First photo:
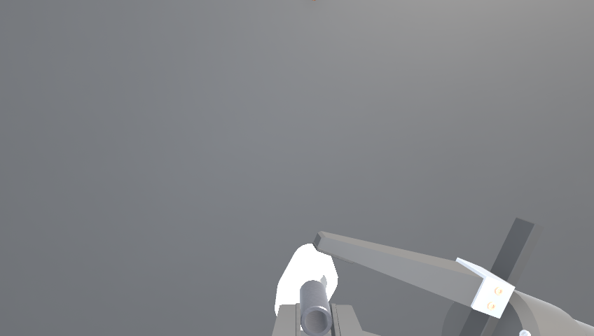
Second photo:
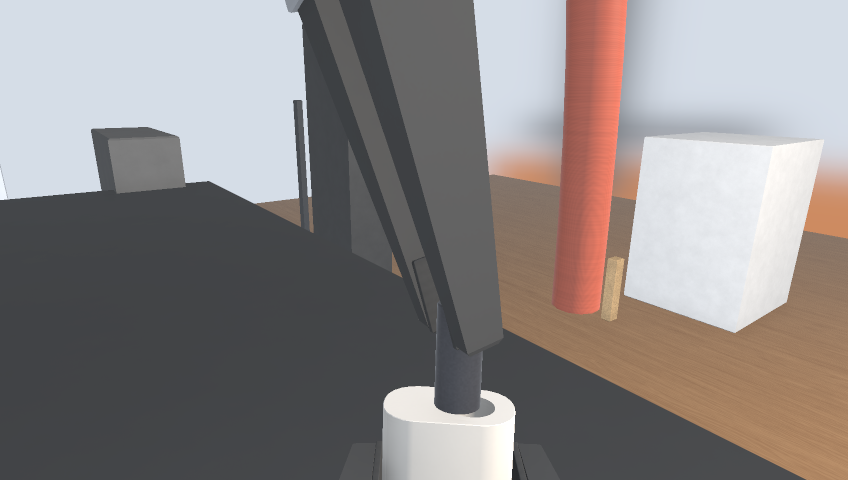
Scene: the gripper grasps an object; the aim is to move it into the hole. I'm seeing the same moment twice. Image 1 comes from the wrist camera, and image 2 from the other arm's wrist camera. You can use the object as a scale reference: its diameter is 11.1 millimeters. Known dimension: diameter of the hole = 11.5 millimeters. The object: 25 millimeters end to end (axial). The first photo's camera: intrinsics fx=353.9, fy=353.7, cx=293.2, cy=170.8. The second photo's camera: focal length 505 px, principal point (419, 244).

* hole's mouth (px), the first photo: (313, 283)
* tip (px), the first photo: (312, 293)
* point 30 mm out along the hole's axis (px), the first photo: (318, 316)
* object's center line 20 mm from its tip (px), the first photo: (315, 315)
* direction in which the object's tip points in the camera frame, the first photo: [0.00, -0.05, 1.00]
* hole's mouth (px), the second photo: (471, 406)
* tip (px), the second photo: (457, 403)
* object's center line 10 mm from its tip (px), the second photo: (458, 363)
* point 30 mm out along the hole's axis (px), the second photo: (476, 285)
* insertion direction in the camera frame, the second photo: [-0.03, 0.99, 0.14]
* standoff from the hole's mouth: 1.2 mm
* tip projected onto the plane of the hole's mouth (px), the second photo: (456, 408)
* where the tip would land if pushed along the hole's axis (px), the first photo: (312, 292)
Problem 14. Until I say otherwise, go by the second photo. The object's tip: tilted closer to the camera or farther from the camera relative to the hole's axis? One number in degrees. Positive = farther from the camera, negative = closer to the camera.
0.0
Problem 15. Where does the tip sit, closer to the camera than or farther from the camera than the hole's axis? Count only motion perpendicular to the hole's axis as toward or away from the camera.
closer
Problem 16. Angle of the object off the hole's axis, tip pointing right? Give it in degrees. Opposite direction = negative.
0.0
